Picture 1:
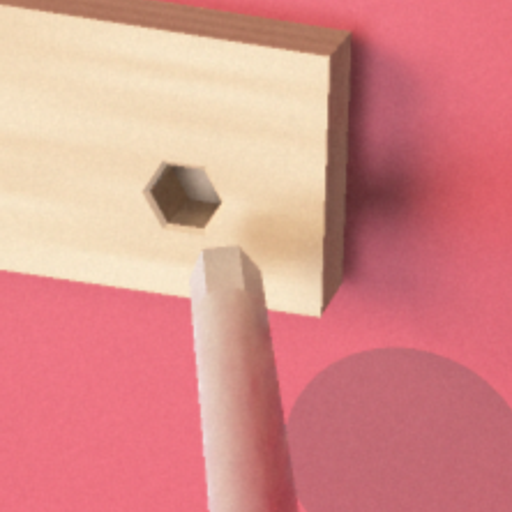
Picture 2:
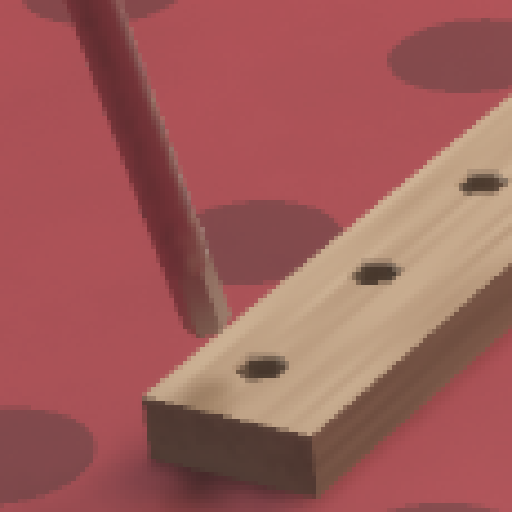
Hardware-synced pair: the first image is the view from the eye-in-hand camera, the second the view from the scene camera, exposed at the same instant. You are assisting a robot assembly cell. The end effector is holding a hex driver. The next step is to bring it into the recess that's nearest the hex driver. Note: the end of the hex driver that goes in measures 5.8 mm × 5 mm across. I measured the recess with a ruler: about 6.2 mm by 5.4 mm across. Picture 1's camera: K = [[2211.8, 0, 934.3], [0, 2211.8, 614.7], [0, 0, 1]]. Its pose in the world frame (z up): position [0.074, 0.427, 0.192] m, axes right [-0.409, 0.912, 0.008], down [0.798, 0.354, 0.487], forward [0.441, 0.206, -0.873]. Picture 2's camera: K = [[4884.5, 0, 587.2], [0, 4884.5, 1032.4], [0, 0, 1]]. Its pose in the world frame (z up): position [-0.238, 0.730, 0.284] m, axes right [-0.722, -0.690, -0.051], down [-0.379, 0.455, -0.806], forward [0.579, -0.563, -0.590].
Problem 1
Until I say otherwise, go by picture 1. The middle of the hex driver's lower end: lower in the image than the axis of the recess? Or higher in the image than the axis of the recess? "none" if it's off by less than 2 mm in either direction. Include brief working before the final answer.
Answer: Tip at x=225, y=273, recess at x=184, y=198
Gap along the axis ≈ 7.8 mm
Pushed straight in, it lands at x=249, y=241
Its miss has a component of 44.0 px down in the image
Scale that way ≈ 11.26 px/mm
Offset = 44.0 / 11.26 = 3.9 mm
So: Lower

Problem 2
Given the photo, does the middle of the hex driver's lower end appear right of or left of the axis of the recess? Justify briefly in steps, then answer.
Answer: Tip at x=225, y=273, recess at x=184, y=198
Gap along the axis ≈ 7.8 mm
Pushed straight in, it lands at x=249, y=241
Its miss has a component of 58.1 px right
Scale that way ≈ 11.6 px/mm
Offset = 58.1 / 11.6 = 5.0 mm
So: Right

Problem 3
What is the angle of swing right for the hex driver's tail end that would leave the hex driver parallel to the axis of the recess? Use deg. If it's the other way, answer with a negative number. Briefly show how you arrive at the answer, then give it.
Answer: Tip at x=225, y=273
30 mm back along its center line: x=244, y=431
If it were straight, that would be at x=111, y=420
The difference has a component of 123.6 px right
At about 13.85 px/mm, that's 123.6 / 13.85 = 8.9 mm
Its tail end leans asin(8.9 / 30) = 17° that way, so its tip points left
So: -17

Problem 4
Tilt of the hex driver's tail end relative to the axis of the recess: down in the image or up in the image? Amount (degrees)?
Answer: Down, 3°

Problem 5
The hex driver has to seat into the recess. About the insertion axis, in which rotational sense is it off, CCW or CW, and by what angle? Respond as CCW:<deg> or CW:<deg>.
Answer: CCW:10

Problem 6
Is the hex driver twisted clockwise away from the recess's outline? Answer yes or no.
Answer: No
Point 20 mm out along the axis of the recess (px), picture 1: x=110, y=281
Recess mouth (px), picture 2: x=261, y=366
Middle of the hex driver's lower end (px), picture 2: x=207, y=323
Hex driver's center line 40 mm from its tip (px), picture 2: x=115, y=64
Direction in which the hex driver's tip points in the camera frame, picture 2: [0.20, 0.61, 0.77]
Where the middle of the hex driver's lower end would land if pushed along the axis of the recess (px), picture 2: x=214, y=382

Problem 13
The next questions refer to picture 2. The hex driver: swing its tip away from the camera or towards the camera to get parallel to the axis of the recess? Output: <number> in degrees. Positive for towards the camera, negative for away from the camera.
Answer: 14

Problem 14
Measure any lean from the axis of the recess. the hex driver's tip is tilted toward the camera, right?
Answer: no
